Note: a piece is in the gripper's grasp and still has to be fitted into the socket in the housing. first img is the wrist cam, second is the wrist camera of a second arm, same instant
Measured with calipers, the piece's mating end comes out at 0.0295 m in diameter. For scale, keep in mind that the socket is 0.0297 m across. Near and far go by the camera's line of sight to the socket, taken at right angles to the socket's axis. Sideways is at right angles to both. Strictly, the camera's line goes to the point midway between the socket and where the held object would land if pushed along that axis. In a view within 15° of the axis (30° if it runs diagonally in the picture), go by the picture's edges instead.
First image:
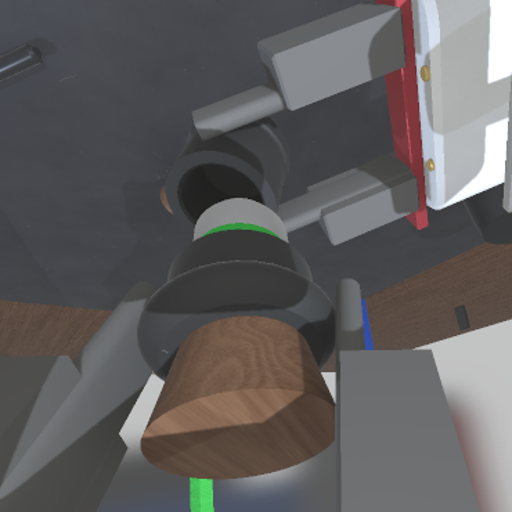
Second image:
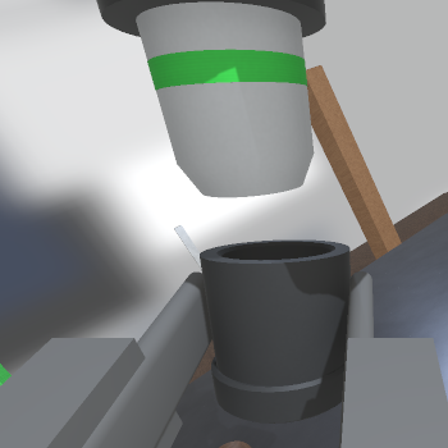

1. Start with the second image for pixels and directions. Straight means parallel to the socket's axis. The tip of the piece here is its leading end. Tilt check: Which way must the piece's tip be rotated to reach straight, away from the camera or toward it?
The tip must be rotated 9.7° toward the camera.
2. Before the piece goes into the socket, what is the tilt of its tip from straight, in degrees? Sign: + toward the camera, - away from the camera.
-9.7°
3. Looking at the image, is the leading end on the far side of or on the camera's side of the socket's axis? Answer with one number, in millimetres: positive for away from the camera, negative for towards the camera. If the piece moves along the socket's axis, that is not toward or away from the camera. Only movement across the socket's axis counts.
-9
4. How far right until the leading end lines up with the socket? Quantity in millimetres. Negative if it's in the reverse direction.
5
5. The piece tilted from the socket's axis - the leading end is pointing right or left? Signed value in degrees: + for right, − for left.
4.9
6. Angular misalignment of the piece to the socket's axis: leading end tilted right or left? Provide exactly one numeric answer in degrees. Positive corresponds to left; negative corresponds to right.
-4.9
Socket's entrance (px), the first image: (222, 204)
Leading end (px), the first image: (242, 228)
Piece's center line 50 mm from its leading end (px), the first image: (245, 342)
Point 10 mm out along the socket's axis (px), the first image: (216, 219)
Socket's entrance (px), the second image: (278, 249)
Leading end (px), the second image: (254, 187)
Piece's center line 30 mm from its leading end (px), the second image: (223, 24)
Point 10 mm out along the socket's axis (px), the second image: (275, 211)
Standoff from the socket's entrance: 16 mm
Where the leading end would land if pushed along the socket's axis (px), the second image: (260, 255)
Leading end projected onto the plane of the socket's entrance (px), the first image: (249, 203)
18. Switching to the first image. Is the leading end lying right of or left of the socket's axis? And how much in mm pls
Right, 9 mm
